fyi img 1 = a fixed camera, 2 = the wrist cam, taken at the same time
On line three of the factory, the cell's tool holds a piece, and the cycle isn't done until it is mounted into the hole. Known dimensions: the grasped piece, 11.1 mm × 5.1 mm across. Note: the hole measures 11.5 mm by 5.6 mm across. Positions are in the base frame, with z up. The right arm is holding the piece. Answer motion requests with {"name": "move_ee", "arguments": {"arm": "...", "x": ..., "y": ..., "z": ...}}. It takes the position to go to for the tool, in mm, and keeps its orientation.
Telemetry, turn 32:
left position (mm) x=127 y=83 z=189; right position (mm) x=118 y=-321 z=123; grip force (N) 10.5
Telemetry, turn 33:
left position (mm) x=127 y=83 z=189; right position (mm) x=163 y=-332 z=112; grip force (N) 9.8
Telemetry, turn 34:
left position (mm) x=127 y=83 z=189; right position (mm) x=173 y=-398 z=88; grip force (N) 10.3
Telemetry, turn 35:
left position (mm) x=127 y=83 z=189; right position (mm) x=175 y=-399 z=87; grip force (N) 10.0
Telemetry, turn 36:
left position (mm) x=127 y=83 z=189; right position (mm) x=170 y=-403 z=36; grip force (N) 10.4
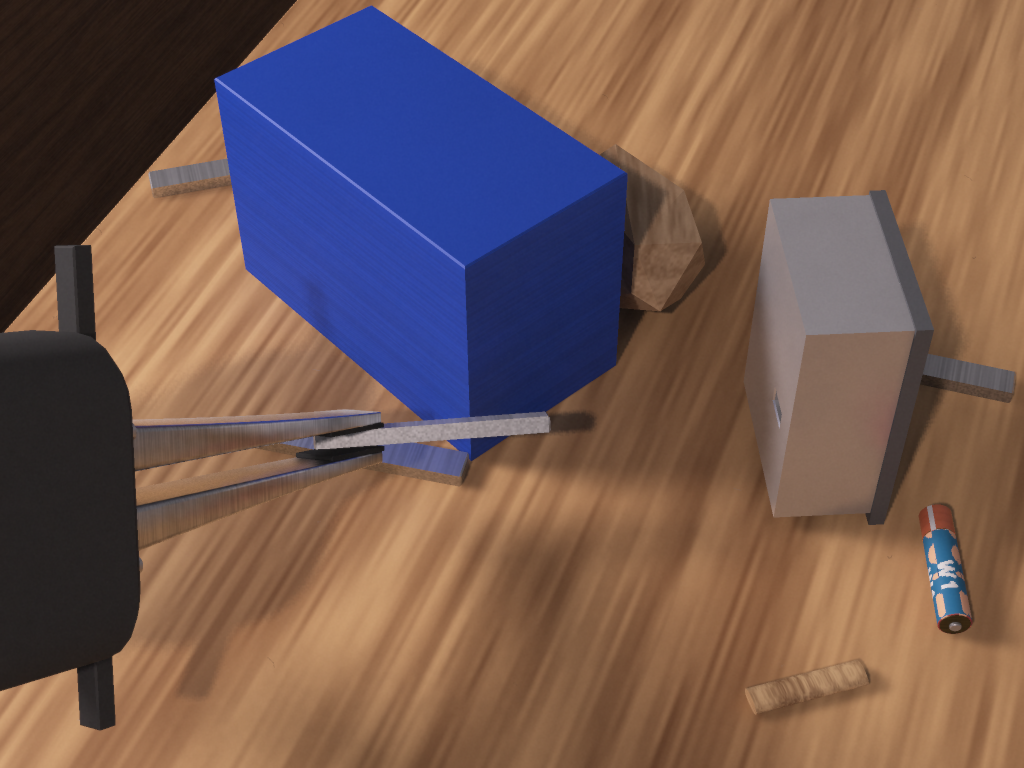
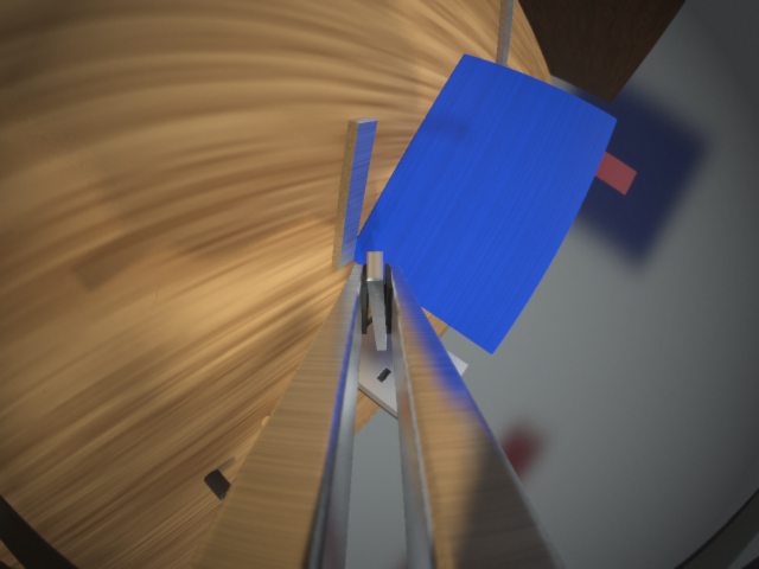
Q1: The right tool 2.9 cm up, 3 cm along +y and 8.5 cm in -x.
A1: {"name": "move_ee", "arguments": {"arm": "right", "x": 85, "y": -373, "z": 65}}
